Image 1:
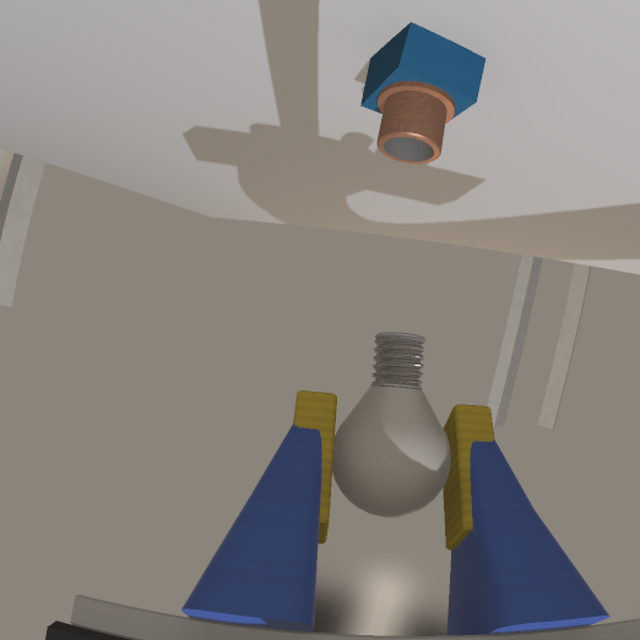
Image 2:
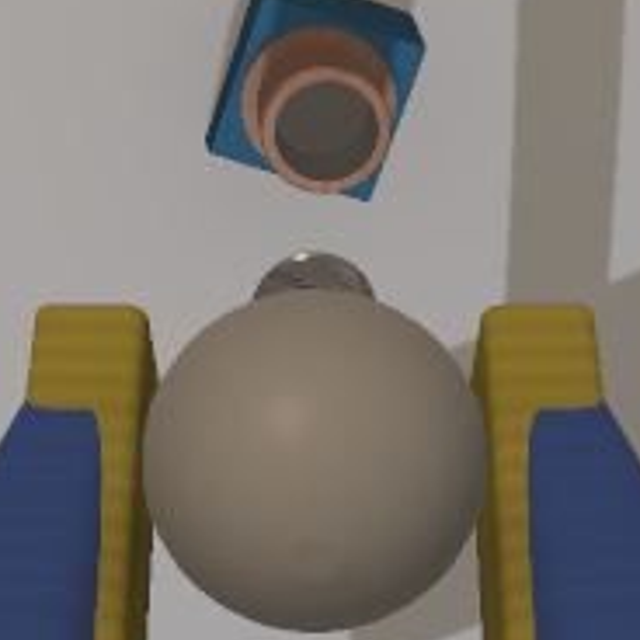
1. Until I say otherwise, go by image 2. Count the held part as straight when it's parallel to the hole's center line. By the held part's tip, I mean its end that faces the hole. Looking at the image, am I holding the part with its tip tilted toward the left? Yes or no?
No

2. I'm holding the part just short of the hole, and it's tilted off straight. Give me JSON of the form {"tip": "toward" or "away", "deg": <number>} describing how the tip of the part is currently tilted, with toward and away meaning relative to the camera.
{"tip": "toward", "deg": 2}

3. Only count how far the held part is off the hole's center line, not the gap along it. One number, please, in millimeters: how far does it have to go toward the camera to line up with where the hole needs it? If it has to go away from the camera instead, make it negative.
+2 mm

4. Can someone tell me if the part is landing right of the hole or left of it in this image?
It's landing left of it.

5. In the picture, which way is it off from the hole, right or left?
left

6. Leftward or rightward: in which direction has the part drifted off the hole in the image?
Leftward
